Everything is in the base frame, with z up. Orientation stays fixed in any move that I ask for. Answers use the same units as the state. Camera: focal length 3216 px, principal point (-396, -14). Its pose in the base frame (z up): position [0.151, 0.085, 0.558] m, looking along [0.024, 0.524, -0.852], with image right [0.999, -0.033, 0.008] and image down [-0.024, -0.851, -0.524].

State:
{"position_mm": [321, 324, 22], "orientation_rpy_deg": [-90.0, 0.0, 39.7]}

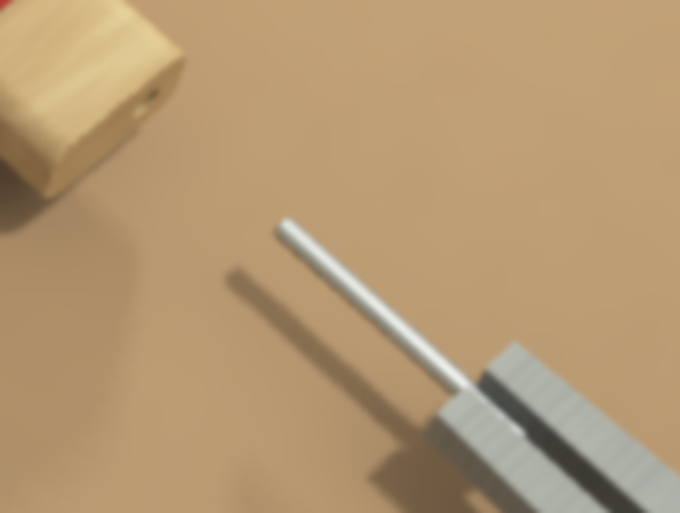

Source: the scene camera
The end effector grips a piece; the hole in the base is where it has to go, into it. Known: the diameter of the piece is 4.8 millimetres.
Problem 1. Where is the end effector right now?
[321, 324, 22]
